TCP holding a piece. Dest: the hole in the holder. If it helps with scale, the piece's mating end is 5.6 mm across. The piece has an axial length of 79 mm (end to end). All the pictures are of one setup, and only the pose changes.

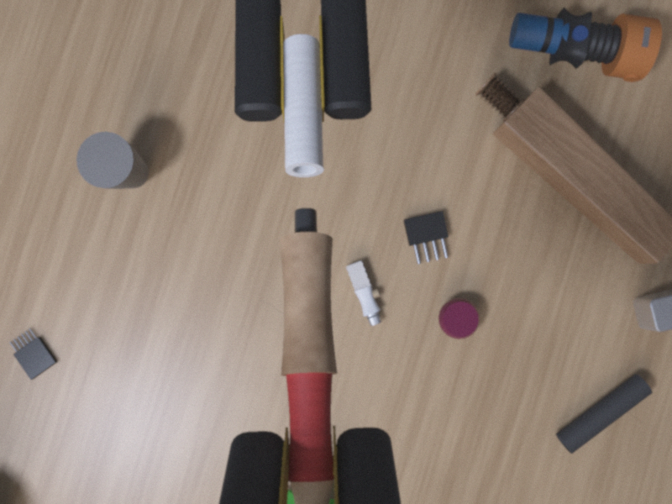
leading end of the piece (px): [305, 211]
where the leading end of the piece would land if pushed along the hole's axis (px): [304, 167]

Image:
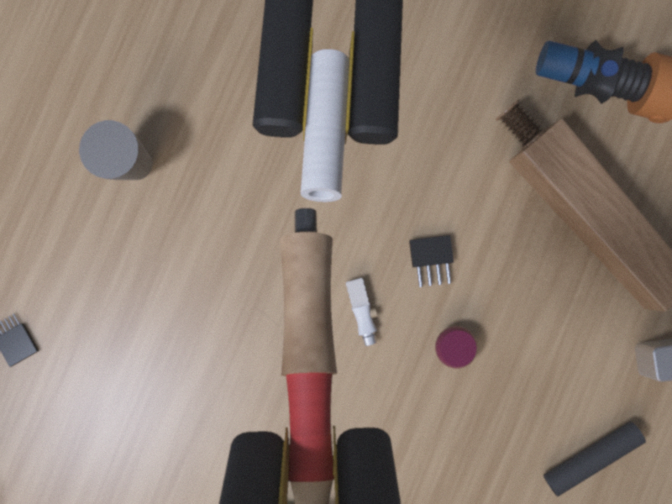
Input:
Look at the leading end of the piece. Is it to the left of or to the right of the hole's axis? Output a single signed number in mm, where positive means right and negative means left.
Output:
-3.5
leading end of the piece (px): [305, 211]
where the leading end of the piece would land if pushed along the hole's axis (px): [306, 203]

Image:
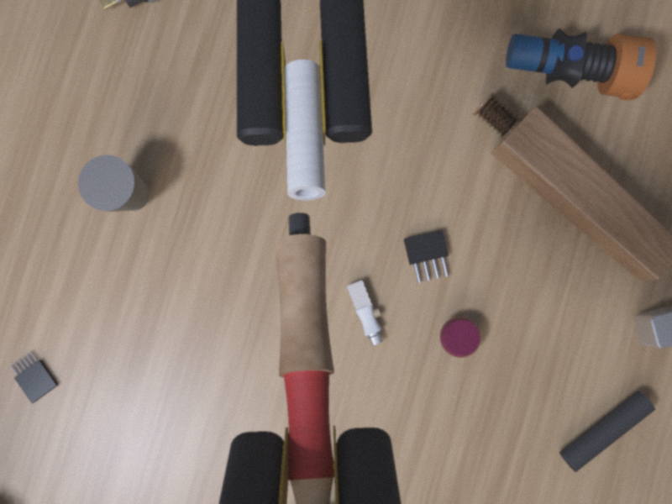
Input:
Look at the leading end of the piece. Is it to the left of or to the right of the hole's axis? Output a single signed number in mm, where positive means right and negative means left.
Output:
-2.1
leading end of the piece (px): [299, 216]
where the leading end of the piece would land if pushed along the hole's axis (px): [298, 193]

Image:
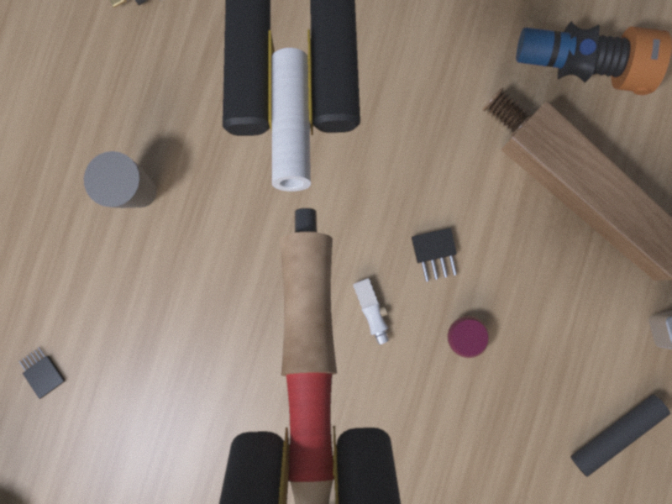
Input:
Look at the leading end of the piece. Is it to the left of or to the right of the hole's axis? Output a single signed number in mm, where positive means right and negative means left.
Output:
3.4
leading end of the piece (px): [305, 211]
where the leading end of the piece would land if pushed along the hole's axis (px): [305, 182]
